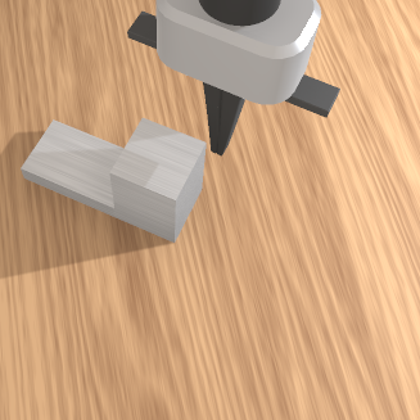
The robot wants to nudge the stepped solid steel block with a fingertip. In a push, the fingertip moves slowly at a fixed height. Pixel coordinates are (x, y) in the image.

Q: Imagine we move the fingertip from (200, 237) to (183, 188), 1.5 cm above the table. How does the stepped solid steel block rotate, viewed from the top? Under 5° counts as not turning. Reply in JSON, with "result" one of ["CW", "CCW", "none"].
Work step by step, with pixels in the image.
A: In the image, it goes mostly up.
The center of mass is at (137, 177). Projected to the push's height, it's at (138, 184).
The push's line passes right of the center of mass.
Pushing up, right of the center of mass, turns it counterclockwise.
Answer: {"result": "CCW"}
